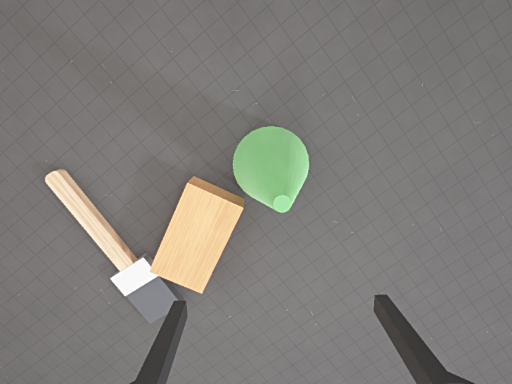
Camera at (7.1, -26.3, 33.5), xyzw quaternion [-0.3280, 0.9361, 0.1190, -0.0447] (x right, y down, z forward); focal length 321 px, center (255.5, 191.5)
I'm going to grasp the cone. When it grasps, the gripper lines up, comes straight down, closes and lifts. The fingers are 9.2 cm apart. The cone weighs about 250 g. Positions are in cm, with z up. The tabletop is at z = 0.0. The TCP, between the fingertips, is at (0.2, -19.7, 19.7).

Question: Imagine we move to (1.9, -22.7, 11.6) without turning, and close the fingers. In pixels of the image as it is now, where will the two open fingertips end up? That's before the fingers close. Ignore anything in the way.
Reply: (215, 197) and (345, 193)

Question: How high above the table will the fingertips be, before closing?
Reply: 11.6 cm

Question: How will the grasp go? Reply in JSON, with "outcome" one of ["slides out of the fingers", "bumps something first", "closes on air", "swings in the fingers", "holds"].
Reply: {"outcome": "holds"}
